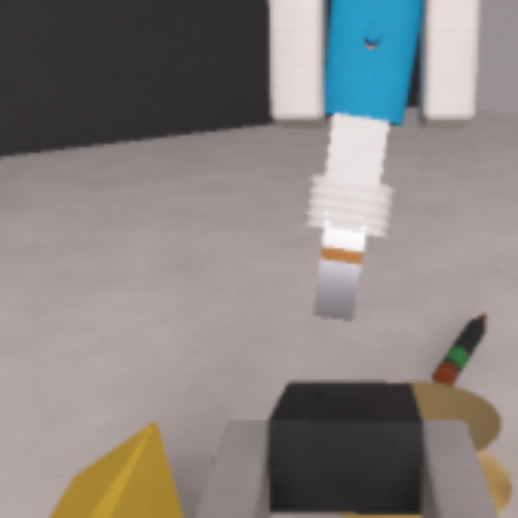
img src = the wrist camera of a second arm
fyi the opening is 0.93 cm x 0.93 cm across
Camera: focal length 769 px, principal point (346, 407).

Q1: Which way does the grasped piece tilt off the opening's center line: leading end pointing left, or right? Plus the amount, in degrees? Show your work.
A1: Leading end at (333, 316)
50 mm back along its center line: (369, 60)
If it were straight, that would be at (334, 58)
The difference has a component of 35.6 px right
At about 5.15 px/mm, that's 35.6 / 5.15 = 6.9 mm
Its tail end leans asin(6.9 / 50) = 8° that way, so its leading end points left
Answer: left, 8°
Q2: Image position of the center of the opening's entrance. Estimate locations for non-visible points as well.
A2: (339, 392)
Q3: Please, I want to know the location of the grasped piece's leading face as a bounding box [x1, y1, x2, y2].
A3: [314, 311, 352, 320]
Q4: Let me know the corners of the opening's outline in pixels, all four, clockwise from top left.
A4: (319, 387), (361, 387), (361, 396), (316, 396)
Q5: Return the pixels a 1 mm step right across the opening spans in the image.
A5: 4.7
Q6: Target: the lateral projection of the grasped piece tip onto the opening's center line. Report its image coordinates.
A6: (340, 315)
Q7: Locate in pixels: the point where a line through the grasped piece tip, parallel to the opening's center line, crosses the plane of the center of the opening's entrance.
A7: (333, 392)
